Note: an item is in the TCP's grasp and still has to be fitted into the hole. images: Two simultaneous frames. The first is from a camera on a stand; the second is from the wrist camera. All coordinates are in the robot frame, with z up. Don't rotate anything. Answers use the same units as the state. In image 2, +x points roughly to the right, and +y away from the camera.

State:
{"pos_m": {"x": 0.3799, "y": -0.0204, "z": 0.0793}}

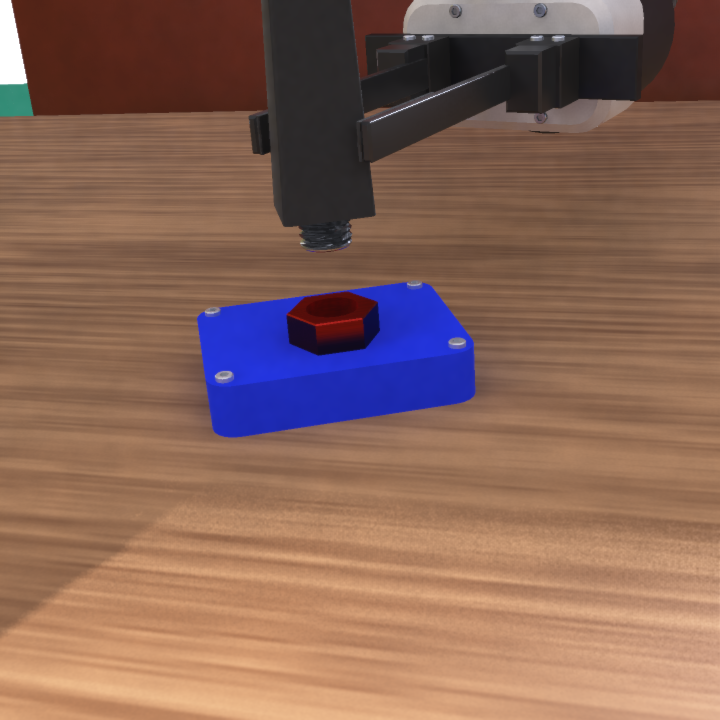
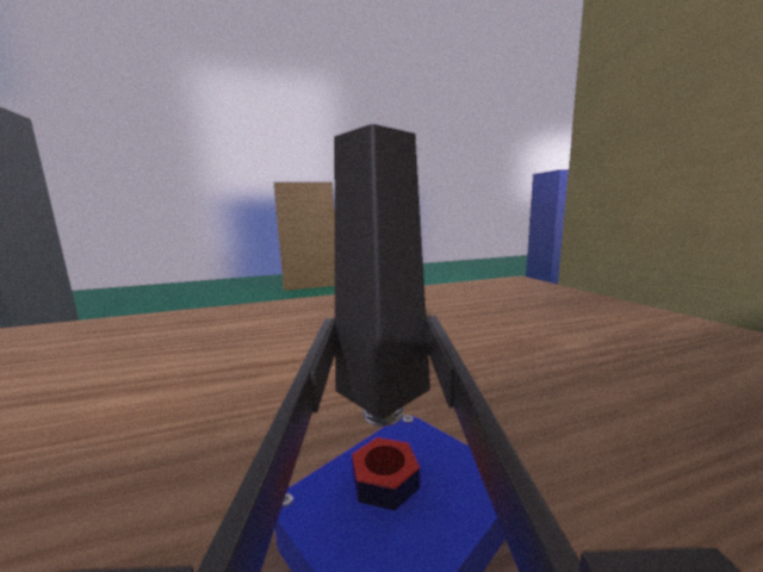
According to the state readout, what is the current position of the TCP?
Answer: {"x": 0.3799, "y": -0.0204, "z": 0.0793}
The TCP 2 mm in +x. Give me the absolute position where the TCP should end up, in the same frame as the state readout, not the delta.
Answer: {"x": 0.3819, "y": -0.0204, "z": 0.0793}
